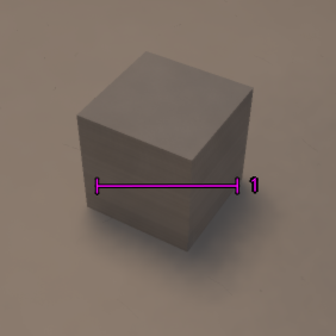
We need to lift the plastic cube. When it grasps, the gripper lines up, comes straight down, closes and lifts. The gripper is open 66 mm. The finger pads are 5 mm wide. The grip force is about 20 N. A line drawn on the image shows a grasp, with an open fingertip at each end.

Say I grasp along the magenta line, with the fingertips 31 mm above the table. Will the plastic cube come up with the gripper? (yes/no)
no
